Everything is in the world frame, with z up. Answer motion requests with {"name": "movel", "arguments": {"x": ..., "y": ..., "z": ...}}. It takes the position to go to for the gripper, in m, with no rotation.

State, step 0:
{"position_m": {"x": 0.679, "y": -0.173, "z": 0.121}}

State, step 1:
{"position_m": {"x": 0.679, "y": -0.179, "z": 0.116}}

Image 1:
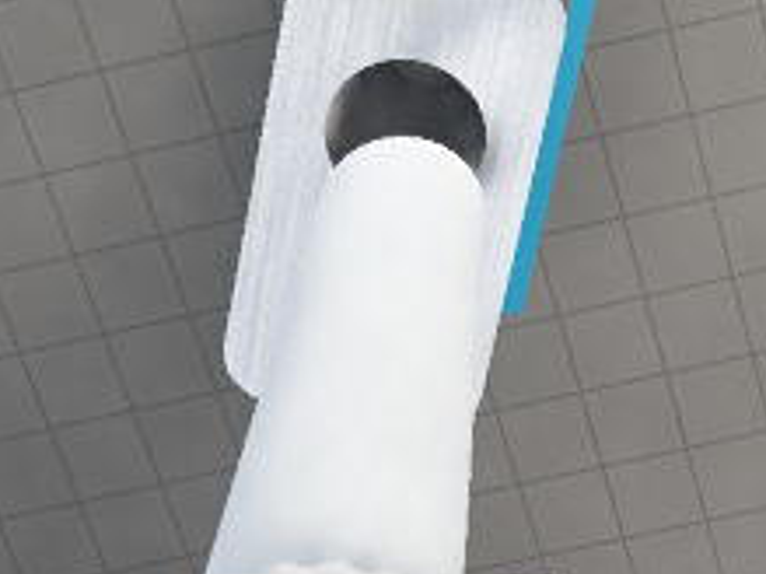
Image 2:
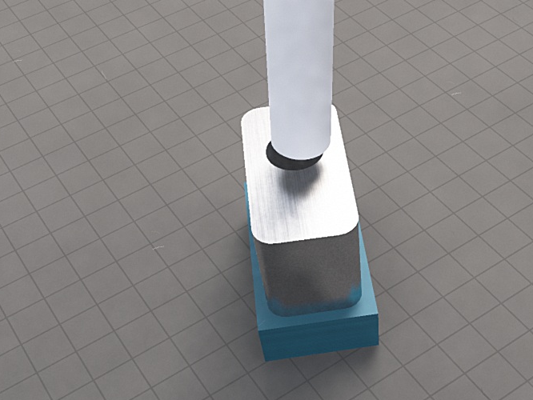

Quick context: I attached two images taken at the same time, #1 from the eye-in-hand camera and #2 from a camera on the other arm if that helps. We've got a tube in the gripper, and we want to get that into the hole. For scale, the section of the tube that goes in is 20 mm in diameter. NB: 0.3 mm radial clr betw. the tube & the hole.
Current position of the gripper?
{"x": 0.679, "y": -0.179, "z": 0.116}
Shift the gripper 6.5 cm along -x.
{"name": "movel", "arguments": {"x": 0.614, "y": -0.179, "z": 0.116}}
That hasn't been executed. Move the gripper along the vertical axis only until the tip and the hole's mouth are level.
{"name": "movel", "arguments": {"x": 0.679, "y": -0.179, "z": 0.108}}
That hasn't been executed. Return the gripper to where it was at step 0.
{"name": "movel", "arguments": {"x": 0.679, "y": -0.173, "z": 0.121}}
